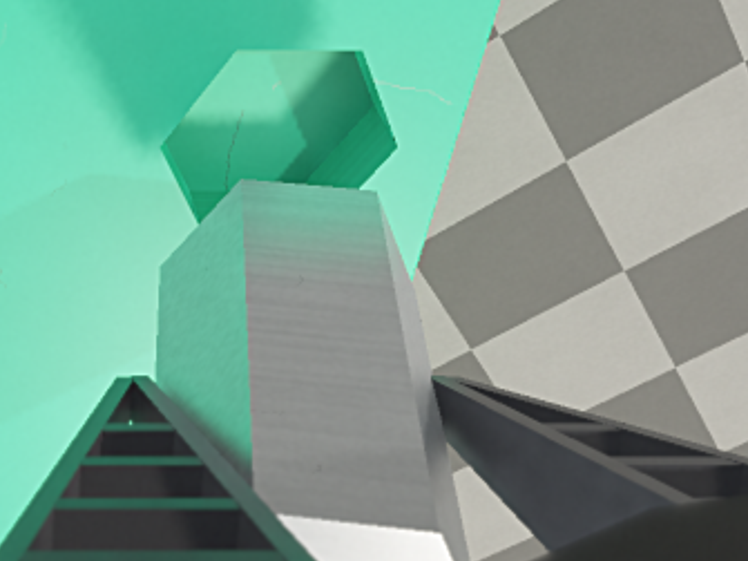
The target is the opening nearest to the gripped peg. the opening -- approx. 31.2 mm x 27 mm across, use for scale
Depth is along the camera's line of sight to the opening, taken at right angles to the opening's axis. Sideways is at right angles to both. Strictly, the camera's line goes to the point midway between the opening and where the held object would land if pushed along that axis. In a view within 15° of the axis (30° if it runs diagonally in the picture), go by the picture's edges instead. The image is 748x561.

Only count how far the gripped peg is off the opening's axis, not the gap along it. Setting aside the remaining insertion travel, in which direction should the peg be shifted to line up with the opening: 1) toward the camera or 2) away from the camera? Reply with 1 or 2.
1
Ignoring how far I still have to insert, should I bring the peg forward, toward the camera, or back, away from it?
I should bring it forward.
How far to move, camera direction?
4.8 mm toward the camera.
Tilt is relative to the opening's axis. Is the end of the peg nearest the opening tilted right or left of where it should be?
right
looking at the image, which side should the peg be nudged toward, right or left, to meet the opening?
right
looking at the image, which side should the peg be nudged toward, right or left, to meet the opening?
right
